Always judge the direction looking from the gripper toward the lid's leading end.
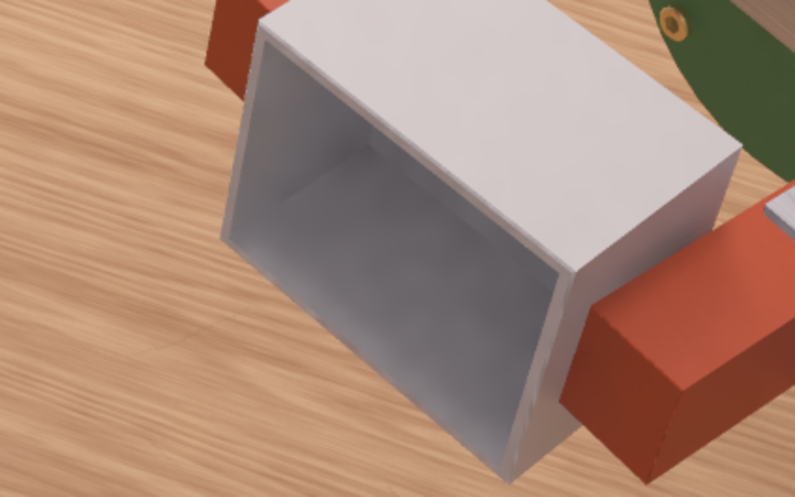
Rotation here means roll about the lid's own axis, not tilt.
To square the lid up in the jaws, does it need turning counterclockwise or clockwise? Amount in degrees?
0°
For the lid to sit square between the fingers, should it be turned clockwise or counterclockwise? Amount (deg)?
0°
